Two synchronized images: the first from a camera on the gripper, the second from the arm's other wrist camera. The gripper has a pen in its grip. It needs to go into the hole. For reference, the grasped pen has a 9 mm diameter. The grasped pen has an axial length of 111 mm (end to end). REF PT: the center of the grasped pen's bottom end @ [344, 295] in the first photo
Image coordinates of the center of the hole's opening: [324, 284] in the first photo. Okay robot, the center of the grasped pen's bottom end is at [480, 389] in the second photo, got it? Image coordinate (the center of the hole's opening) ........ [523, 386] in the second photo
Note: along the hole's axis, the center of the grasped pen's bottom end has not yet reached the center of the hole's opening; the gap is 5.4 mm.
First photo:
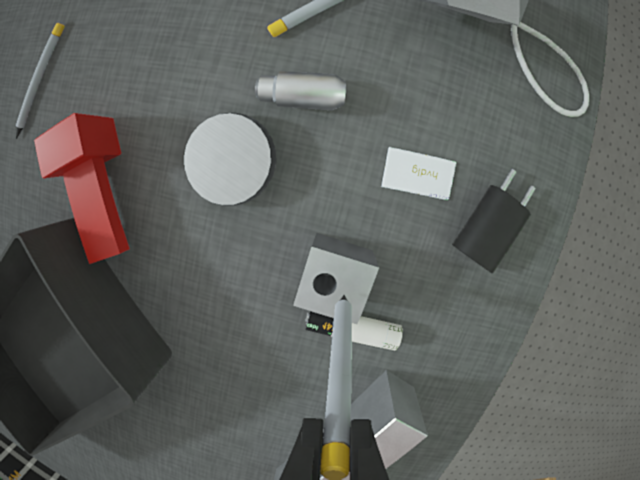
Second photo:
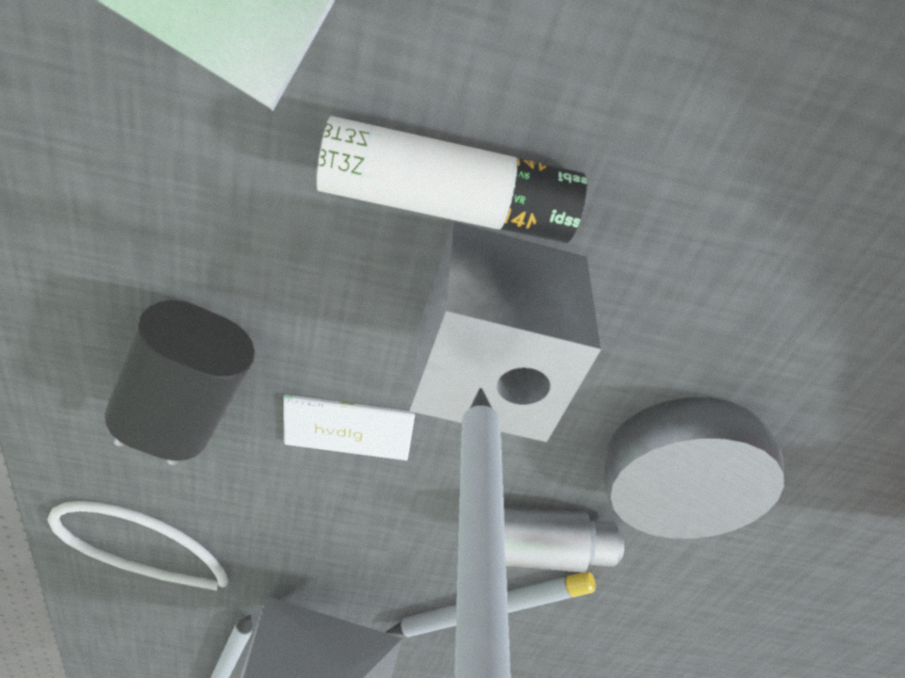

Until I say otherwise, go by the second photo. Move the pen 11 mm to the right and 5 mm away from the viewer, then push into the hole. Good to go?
Not yet. Swing the pen's tail end 9° away from the viewer, pivoting on its leading end. Then make that move, and slide it straight in.
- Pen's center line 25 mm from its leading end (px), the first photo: [342, 321]
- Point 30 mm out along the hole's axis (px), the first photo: [321, 305]
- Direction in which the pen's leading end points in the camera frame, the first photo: [0.08, -0.37, 0.93]
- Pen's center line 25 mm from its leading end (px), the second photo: [481, 457]
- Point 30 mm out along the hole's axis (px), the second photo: [526, 480]
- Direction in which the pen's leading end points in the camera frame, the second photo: [0.04, -0.55, 0.83]
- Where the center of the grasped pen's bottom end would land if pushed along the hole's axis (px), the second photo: [481, 374]
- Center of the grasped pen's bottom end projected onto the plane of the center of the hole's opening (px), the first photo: [343, 291]
